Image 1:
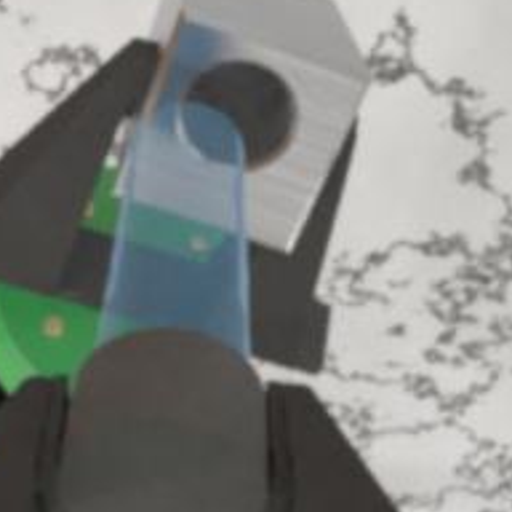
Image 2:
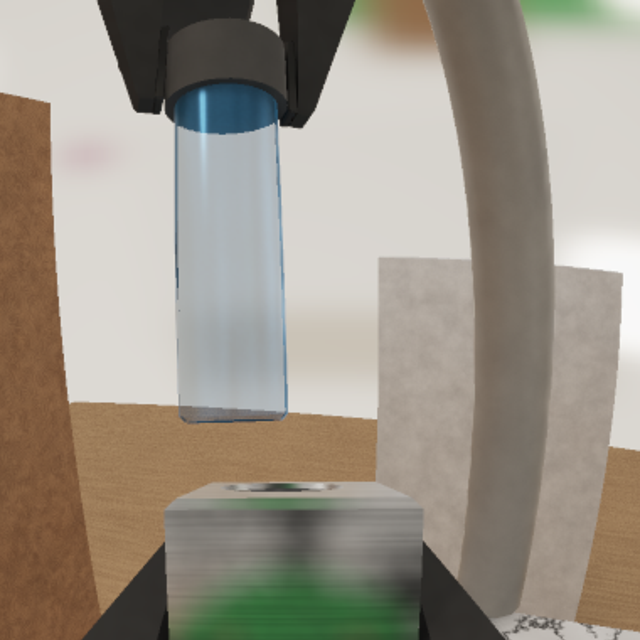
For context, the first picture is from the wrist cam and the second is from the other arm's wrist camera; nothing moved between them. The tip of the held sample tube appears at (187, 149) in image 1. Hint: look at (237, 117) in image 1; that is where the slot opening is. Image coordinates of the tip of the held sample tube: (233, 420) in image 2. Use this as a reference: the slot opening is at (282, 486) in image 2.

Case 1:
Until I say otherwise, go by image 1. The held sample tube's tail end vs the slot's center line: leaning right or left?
Left
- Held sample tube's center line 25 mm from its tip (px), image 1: (181, 235)
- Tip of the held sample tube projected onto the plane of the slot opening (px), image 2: (234, 488)
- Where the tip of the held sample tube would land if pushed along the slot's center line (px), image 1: (187, 121)
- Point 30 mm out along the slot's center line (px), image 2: (280, 318)
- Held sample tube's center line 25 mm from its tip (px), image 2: (229, 276)
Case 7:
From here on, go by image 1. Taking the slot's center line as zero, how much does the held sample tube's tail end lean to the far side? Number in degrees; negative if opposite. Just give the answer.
4
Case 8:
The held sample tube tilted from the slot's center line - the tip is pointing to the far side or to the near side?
Near side
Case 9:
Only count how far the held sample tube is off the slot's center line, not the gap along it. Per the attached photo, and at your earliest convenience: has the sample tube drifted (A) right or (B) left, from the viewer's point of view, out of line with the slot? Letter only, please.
B
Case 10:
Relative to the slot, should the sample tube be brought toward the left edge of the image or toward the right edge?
It should be brought toward the right edge.
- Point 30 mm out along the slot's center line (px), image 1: (247, 199)
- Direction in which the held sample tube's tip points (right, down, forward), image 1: [0.11, -0.66, 0.74]
